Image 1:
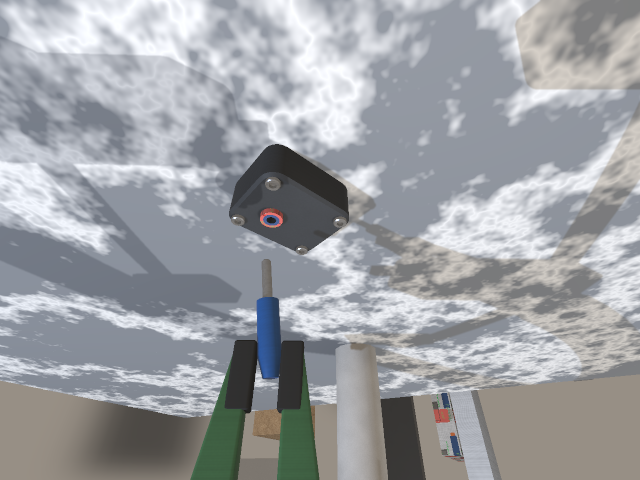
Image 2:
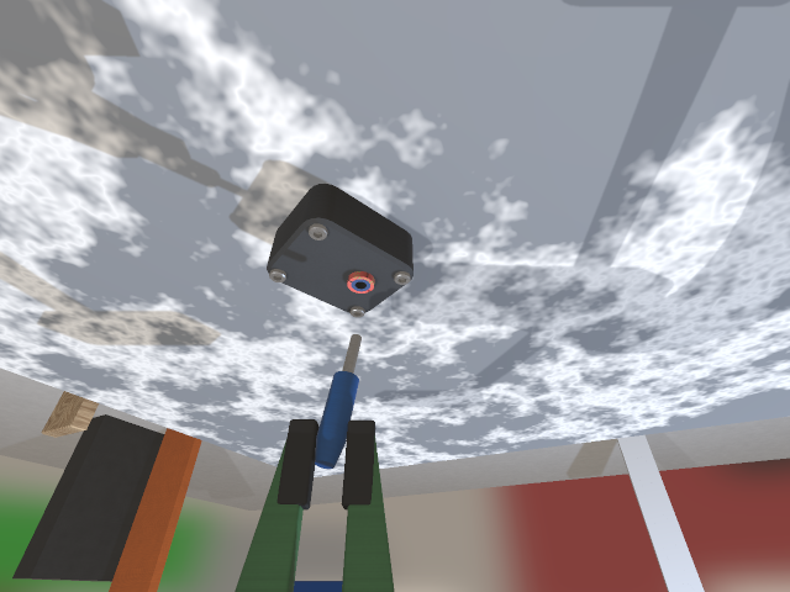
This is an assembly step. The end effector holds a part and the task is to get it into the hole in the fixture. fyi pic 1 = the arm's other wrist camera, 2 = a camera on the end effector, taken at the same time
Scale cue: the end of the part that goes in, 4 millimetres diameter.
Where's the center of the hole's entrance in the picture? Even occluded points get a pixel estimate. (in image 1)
(271, 220)
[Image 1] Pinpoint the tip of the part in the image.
(266, 260)
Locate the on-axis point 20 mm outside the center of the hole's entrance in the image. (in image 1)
(266, 255)
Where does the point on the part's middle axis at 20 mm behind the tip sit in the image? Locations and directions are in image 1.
(267, 305)
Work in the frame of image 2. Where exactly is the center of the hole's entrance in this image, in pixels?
(360, 285)
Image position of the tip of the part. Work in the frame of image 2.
(356, 336)
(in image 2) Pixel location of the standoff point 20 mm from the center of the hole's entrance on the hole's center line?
(357, 327)
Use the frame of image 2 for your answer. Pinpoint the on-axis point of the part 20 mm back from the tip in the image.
(345, 383)
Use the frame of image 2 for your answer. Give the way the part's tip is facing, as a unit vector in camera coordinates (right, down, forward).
[0.13, -0.71, 0.70]
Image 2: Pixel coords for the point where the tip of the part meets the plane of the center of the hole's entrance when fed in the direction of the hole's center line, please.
(360, 286)
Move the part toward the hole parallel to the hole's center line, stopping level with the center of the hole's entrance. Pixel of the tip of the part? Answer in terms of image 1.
(271, 219)
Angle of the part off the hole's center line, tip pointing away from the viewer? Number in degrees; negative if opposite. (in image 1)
-5.5
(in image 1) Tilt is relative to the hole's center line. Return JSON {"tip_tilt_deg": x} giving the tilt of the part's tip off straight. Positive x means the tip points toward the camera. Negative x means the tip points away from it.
{"tip_tilt_deg": 5.5}
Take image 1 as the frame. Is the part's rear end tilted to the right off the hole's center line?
Yes
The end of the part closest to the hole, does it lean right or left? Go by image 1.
It leans left.
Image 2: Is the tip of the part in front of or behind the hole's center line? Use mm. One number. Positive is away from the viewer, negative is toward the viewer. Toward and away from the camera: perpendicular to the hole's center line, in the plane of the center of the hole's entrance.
+0.8
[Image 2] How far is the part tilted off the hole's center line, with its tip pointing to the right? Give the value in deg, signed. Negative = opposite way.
+7.8
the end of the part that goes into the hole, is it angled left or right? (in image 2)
right
